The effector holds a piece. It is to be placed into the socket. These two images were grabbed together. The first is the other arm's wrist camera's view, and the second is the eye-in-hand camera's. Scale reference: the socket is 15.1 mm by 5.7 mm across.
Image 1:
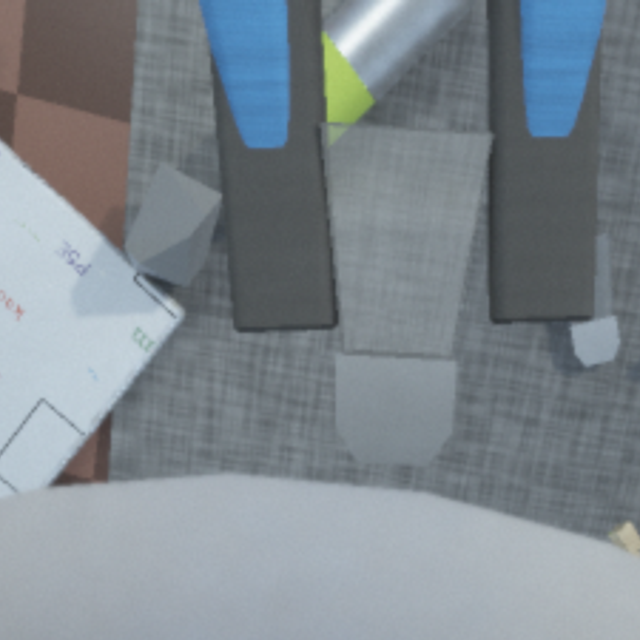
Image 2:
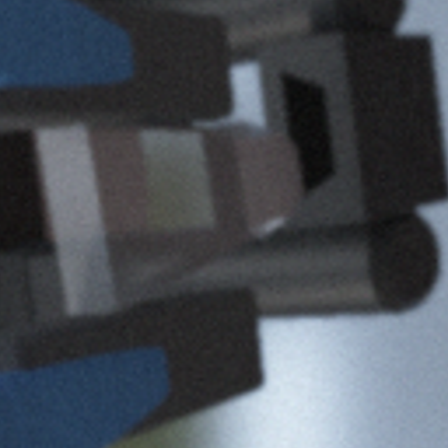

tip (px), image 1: [392, 461]
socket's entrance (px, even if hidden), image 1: [358, 514]
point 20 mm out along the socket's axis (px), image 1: [356, 329]
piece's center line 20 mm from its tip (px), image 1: [401, 270]
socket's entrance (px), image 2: [309, 133]
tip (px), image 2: [289, 171]
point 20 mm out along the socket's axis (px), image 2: [206, 144]
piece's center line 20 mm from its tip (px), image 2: [171, 199]
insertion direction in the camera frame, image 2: [0.51, -0.11, 0.85]
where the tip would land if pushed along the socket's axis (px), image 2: [317, 167]
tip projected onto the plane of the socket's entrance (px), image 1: [392, 513]
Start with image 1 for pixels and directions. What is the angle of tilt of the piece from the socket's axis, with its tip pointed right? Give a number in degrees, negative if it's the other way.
-2
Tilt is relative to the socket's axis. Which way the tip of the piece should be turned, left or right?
It should be turned to the right.
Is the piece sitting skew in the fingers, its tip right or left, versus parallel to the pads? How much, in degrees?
5° left
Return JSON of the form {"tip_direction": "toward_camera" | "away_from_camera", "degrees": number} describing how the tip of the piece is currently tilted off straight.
{"tip_direction": "away_from_camera", "degrees": 3}
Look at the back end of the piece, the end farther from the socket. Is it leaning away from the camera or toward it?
Toward it
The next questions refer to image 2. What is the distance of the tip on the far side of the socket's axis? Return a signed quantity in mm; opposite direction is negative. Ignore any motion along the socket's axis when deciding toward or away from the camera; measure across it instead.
-1
